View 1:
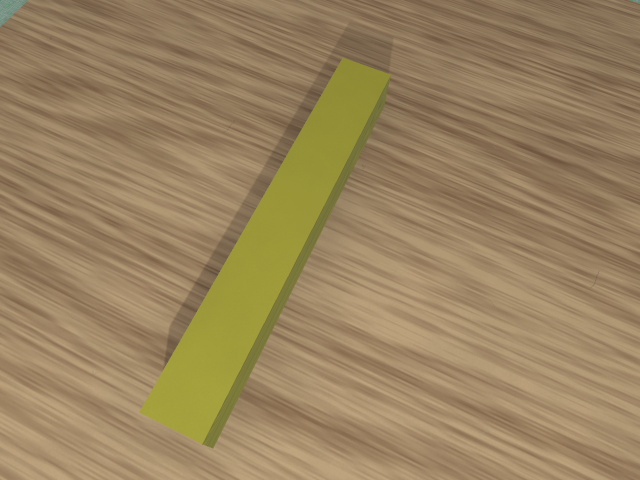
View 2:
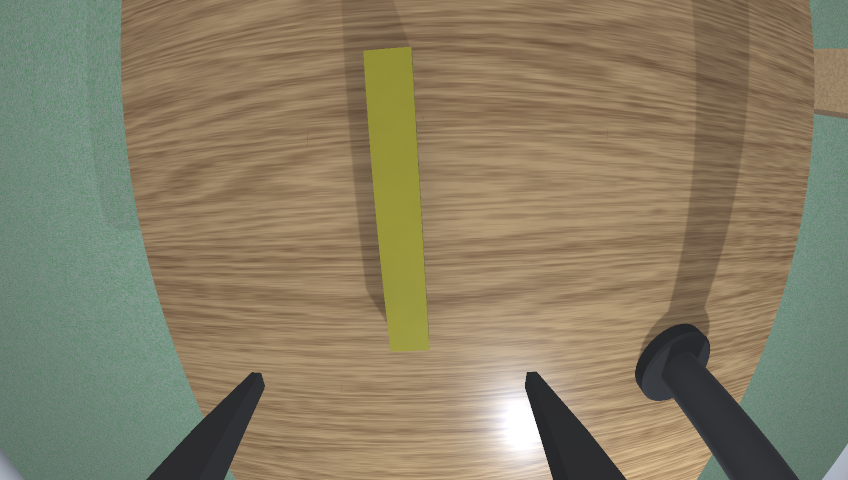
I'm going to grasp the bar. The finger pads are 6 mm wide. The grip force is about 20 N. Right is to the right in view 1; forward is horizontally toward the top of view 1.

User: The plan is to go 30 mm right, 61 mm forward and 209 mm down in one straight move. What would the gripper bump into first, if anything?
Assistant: The table
